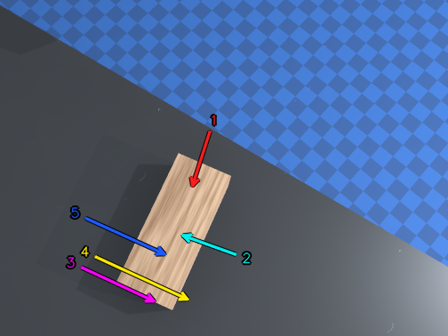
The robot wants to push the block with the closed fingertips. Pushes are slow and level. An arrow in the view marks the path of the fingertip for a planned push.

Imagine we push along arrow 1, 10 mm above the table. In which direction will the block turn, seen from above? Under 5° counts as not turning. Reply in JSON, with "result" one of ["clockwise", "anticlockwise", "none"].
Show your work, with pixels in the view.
The push goes from (209, 131) to (192, 185).
In the view, it goes mostly down.
The center of mass is at (175, 231).
The push's line passes through the center of mass.
Pushing down, through the center of mass, slides it with almost no turn.
Answer: {"result": "none"}
